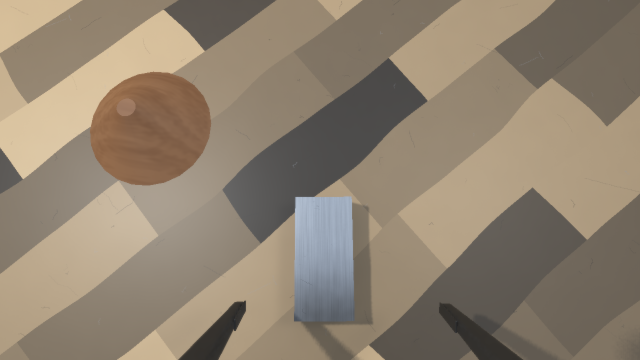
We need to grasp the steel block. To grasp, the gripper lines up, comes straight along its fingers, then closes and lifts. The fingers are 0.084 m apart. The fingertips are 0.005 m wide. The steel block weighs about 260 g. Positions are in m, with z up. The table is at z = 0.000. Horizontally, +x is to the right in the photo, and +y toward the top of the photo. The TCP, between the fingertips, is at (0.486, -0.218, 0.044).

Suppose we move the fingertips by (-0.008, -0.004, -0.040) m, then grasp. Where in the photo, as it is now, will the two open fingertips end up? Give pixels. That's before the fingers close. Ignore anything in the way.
(246, 303) and (401, 304)

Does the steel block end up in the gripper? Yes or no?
Yes
